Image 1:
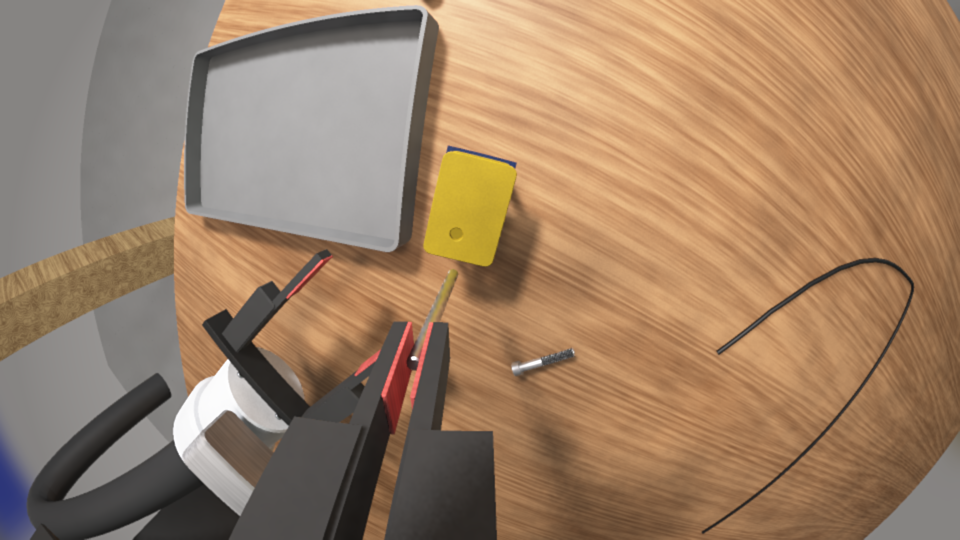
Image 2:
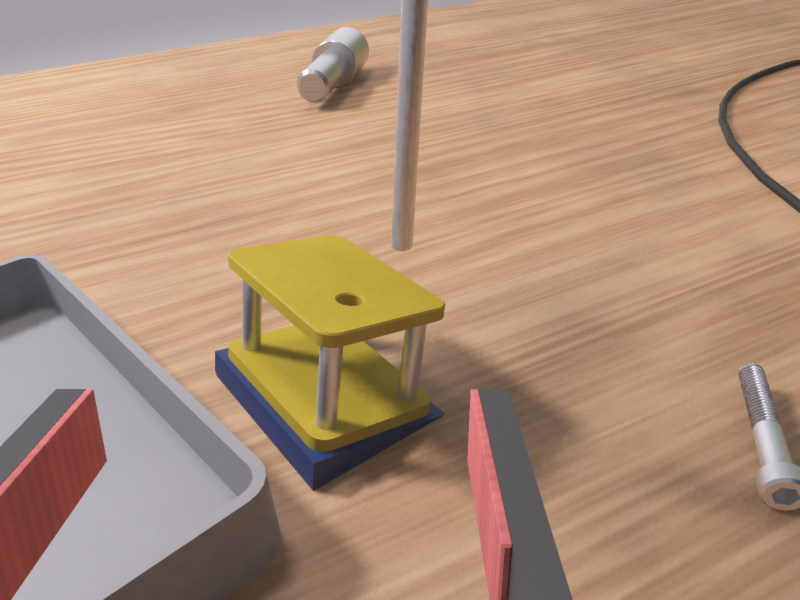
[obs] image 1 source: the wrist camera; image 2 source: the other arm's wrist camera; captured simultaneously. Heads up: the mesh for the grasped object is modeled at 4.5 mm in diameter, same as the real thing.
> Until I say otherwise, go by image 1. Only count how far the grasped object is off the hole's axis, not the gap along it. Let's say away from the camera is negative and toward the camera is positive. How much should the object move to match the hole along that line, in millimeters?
+13 mm
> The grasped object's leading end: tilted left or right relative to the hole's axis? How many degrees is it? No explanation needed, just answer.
Right, 5 deg
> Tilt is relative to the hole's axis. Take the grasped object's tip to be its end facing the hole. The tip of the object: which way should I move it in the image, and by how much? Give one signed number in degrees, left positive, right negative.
5°
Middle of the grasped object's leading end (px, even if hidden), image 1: (453, 273)
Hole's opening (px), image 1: (456, 234)
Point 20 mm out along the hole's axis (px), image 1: (453, 246)
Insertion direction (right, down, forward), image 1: [0.00, -0.37, 0.93]
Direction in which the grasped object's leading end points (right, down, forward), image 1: [0.08, -0.36, 0.93]
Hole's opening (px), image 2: (349, 299)
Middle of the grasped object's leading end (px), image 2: (401, 247)
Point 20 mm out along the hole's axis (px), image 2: (356, 214)
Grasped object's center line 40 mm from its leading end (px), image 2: (412, 38)
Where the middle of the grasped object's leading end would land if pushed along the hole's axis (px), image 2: (392, 320)
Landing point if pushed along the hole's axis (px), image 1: (455, 260)
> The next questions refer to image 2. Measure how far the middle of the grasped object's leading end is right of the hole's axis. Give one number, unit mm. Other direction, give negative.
10
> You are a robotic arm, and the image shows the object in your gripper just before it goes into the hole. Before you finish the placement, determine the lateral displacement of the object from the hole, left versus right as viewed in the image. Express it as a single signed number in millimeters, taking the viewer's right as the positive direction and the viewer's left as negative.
+10 mm
